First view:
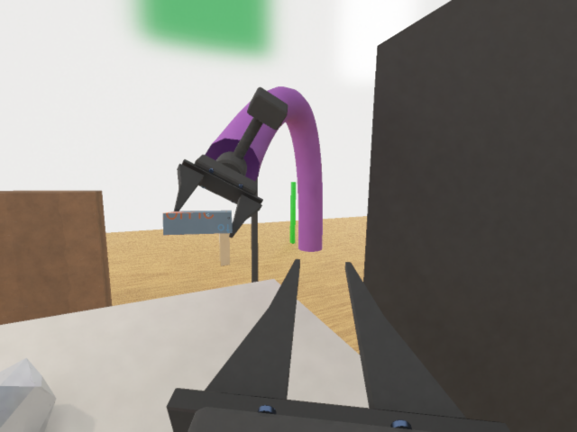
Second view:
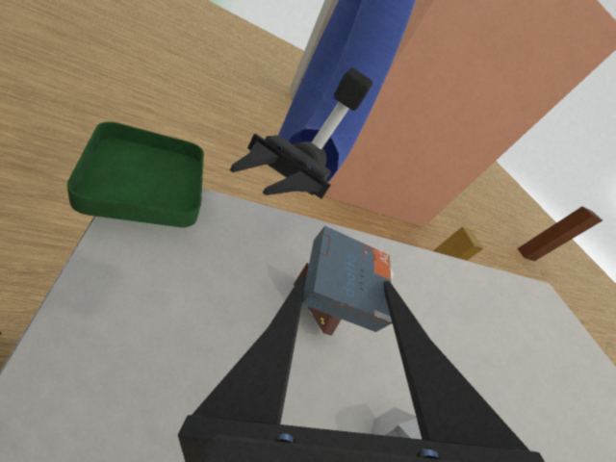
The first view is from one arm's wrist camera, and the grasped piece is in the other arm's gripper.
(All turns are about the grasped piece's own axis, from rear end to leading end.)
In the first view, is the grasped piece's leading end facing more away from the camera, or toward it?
Toward

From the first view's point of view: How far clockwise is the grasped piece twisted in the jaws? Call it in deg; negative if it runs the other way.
-27

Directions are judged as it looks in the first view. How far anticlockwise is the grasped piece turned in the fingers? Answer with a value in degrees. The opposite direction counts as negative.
27

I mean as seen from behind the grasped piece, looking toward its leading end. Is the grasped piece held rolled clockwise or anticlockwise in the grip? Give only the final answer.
Clockwise
